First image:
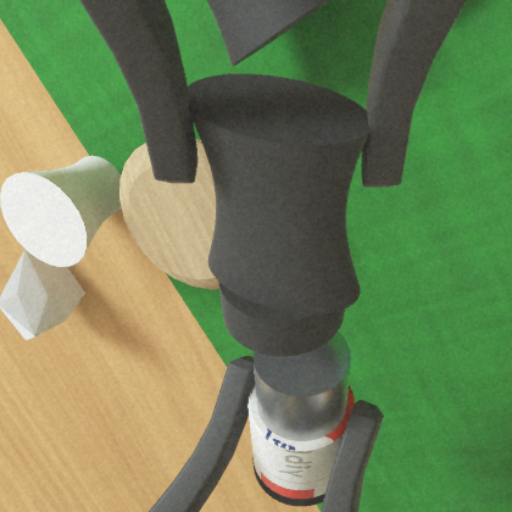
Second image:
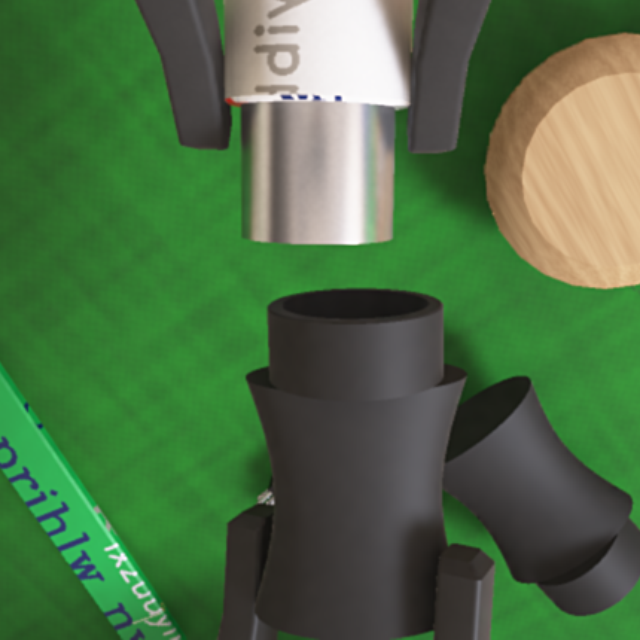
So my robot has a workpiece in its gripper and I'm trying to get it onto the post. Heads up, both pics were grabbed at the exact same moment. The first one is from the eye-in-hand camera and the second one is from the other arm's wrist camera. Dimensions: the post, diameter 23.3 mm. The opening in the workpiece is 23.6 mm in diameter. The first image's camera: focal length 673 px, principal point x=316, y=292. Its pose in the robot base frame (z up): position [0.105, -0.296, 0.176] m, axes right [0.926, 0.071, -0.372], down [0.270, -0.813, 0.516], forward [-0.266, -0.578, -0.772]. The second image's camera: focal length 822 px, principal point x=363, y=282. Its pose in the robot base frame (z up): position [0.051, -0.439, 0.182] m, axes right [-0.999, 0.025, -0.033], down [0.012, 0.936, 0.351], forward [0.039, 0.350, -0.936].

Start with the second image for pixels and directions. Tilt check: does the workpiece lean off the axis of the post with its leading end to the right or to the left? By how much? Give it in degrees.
1.6 deg left
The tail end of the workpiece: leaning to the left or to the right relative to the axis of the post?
Right
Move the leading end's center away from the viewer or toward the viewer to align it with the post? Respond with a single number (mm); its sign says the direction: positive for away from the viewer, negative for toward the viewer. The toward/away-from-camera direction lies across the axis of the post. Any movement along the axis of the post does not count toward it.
-2.6
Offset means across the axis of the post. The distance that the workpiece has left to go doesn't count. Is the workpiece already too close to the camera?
No
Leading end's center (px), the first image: x=284, y=310
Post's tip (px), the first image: x=302, y=355
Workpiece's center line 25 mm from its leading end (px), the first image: x=280, y=226
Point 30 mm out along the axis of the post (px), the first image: x=302, y=267
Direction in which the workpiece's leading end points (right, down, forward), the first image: [-0.01, 0.70, 0.71]
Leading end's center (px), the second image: x=355, y=303
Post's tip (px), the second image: x=317, y=236
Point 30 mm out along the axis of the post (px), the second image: x=315, y=424
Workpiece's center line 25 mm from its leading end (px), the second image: x=357, y=452
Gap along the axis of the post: 10.8 mm
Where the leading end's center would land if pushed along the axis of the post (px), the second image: x=356, y=235
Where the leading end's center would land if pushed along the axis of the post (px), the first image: x=284, y=339
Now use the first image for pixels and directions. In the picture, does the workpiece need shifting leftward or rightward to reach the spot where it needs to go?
It needs shifting rightward.
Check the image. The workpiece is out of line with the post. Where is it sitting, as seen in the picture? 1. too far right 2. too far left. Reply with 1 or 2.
2
